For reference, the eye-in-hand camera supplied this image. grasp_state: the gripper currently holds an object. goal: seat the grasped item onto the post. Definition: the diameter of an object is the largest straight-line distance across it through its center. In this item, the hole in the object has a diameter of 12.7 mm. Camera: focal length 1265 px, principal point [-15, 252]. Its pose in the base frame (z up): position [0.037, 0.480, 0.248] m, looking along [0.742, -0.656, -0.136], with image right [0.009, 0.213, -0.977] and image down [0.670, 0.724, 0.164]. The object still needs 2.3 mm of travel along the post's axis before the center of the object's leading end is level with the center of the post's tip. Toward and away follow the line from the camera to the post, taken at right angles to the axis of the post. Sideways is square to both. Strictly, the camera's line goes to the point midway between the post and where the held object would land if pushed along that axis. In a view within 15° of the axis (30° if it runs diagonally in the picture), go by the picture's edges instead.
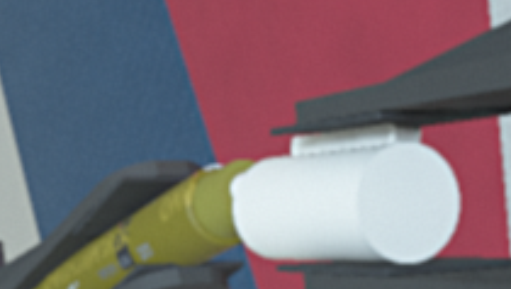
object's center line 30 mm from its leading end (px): [402, 202]
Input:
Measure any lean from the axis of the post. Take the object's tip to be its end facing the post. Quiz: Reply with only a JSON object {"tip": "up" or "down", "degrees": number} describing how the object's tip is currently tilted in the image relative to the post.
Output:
{"tip": "up", "degrees": 13}
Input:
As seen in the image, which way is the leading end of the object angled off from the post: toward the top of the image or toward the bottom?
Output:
top
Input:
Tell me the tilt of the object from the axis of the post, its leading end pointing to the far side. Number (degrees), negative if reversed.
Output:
+7
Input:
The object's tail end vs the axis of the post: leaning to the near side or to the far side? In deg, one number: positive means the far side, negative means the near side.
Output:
-7
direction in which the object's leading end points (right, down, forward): [-0.30, -0.01, 0.95]
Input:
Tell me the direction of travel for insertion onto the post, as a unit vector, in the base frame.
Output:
[0.85, -0.50, 0.20]
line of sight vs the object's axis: 31°
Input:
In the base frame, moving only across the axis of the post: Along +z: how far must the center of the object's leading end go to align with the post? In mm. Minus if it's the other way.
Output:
-0.3
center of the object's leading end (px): [277, 208]
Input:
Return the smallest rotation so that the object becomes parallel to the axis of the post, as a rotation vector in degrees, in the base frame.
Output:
[-3, 0, 14]
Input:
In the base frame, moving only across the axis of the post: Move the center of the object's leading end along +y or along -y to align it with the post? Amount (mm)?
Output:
-y, 4.3 mm
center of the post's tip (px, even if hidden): [264, 181]
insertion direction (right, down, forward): [-0.29, 0.24, 0.93]
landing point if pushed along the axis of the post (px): [269, 212]
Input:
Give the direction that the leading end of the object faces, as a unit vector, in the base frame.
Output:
[0.70, -0.70, 0.16]
